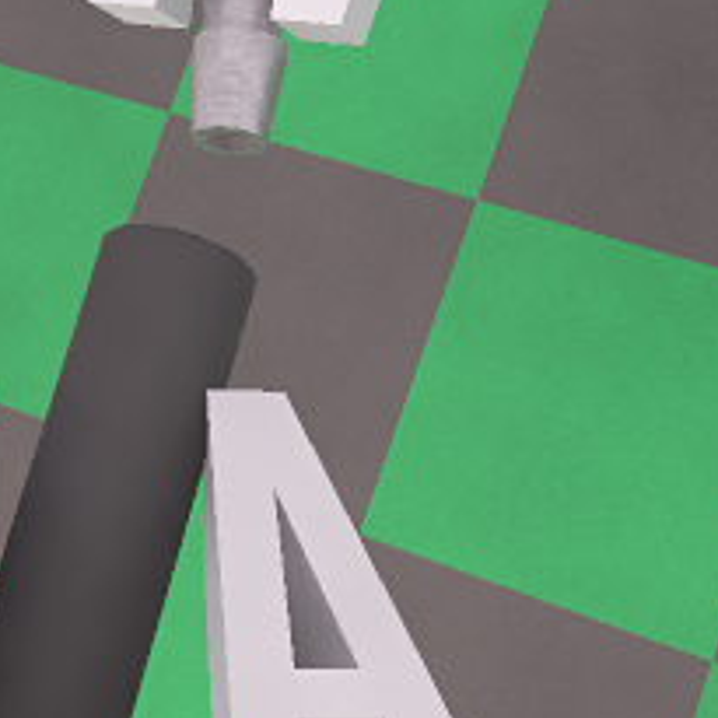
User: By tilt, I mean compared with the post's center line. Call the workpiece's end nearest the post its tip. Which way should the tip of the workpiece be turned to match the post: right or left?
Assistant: Left
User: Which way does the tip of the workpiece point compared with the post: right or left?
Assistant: Right
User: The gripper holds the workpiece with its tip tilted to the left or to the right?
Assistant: The tip is tilted to the right.
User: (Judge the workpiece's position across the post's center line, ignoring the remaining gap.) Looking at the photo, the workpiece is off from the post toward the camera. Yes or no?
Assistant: Yes
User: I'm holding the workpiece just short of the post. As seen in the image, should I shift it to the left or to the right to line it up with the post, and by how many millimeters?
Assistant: To the right, 2.0 mm
